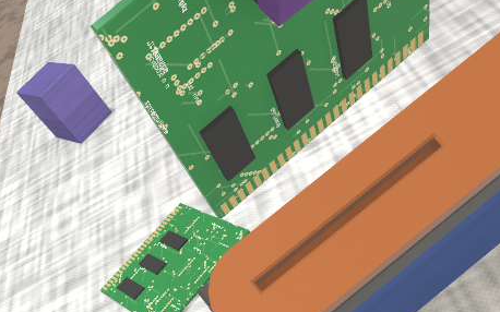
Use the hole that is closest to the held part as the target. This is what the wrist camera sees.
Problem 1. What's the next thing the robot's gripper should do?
Swing the held part's tail end 7.2 degrees right and 9.5 degrees toward the camera, pivoting on its leading end. Turn it 3.1 degrees clockwise, as seen from its tail end. Shift the held part 5.6 mm right and 7.9 mm toward the camera. Then slide it straight in.
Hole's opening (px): (348, 212)
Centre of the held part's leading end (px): (323, 125)
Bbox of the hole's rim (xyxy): [253, 136, 442, 291]
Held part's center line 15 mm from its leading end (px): (312, 76)
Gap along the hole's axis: 31.8 mm
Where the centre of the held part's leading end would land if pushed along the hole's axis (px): (325, 180)
